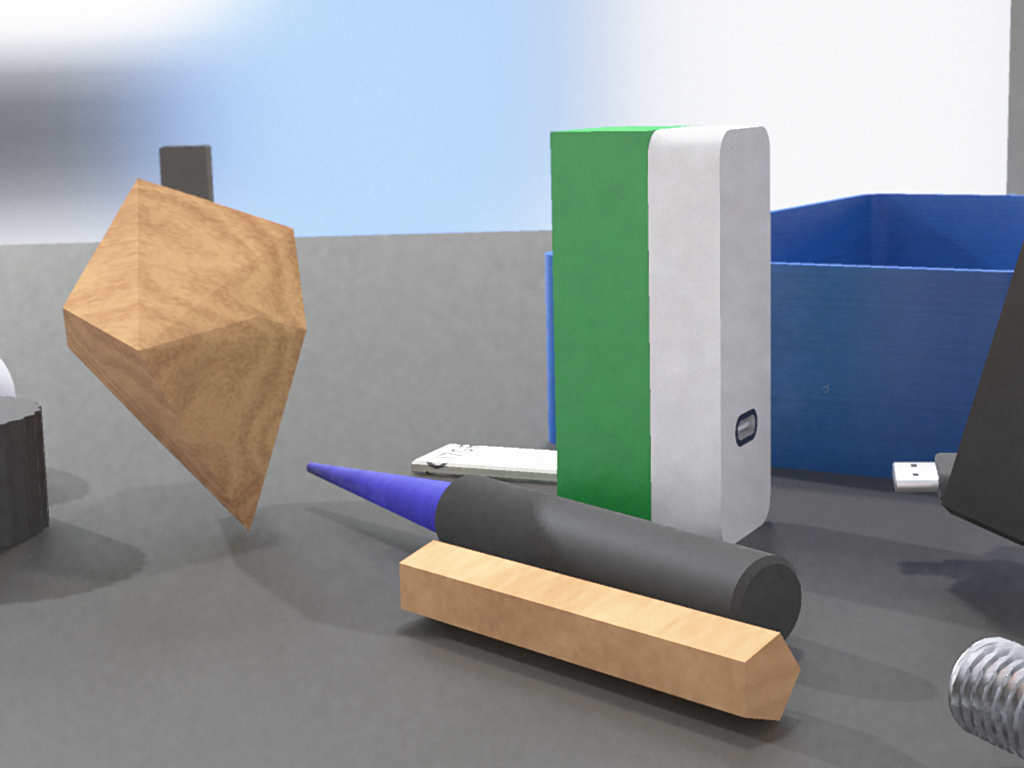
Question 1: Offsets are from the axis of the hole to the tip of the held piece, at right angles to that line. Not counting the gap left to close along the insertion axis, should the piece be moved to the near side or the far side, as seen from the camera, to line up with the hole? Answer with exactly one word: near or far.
far
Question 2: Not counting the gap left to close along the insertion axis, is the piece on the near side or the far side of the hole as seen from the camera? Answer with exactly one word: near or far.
near
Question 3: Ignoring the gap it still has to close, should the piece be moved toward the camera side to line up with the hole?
No
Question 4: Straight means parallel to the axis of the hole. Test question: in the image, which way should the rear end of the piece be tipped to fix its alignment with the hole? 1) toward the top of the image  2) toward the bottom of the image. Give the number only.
2
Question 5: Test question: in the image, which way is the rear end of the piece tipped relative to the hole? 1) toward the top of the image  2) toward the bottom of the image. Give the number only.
1
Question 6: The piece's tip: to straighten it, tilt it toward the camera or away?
Away, by 18°.
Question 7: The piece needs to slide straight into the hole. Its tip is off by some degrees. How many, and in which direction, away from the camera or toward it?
18 degrees, toward the camera.
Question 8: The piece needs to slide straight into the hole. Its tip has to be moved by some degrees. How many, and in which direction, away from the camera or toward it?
18 degrees, away from the camera.
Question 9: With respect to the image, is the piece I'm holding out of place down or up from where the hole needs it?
down
